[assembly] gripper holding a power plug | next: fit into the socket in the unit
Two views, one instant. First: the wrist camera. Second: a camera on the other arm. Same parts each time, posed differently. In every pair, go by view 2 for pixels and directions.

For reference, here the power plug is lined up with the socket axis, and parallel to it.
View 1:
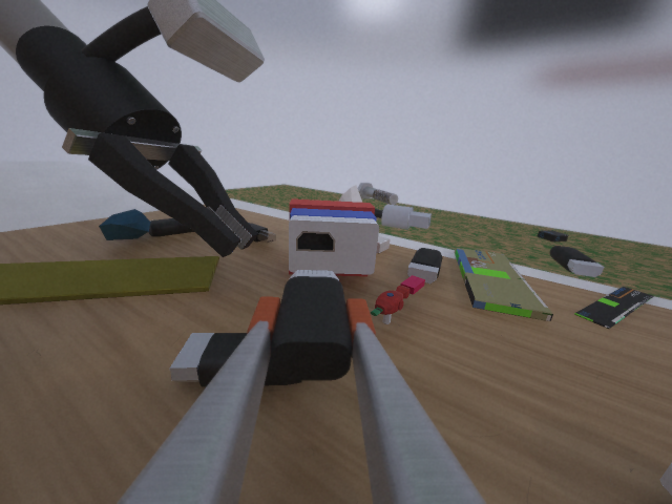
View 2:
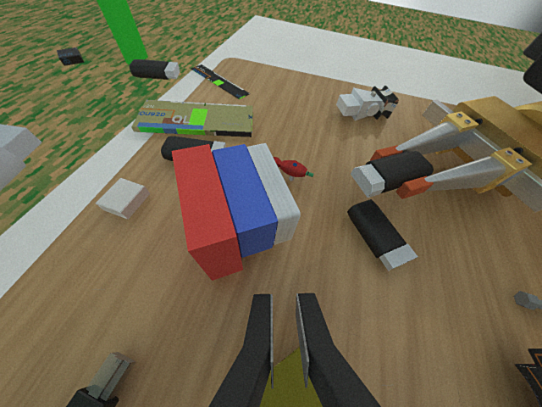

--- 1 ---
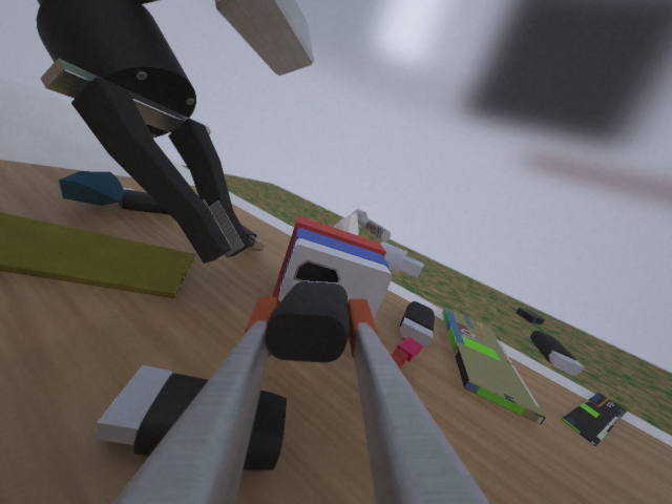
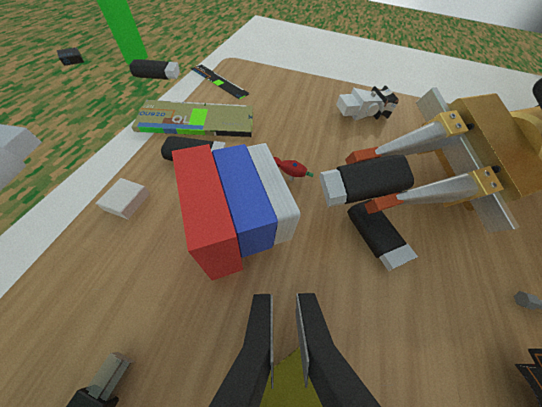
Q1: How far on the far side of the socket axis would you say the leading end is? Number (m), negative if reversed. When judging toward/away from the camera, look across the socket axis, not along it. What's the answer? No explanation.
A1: -0.002
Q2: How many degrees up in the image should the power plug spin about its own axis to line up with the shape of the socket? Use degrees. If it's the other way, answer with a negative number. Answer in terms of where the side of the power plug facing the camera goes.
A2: 17
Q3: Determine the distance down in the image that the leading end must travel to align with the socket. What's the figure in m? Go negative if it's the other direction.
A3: 0.001
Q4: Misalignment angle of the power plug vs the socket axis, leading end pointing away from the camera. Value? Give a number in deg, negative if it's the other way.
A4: 14
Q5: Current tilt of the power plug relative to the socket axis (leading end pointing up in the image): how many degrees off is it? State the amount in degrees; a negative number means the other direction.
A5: 3
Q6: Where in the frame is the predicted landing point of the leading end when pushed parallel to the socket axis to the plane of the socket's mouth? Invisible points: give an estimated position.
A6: (286, 199)

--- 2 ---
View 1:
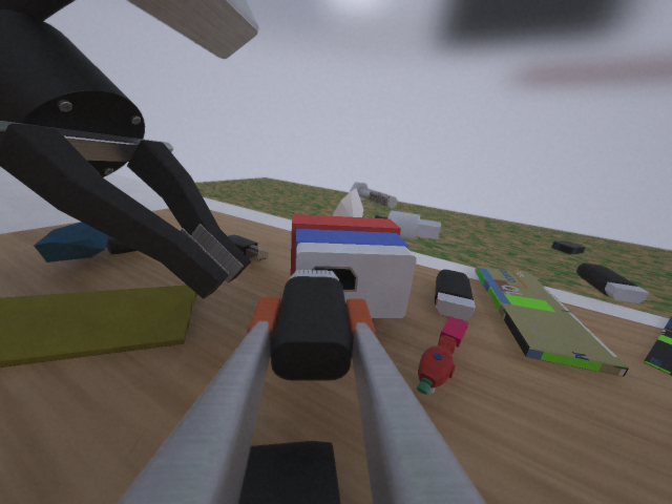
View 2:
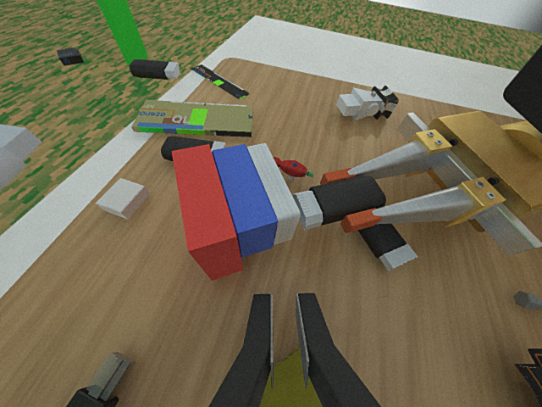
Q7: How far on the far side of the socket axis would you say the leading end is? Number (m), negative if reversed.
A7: -0.005
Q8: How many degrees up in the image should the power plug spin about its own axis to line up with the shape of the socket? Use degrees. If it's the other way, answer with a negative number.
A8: 1
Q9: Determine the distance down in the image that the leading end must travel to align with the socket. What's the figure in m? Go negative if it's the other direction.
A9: -0.007
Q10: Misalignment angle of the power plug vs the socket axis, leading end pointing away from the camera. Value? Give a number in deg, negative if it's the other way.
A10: 3
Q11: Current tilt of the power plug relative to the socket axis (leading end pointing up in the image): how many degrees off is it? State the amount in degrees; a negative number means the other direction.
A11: 3
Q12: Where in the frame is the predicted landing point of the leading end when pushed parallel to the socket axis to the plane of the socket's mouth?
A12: (291, 212)
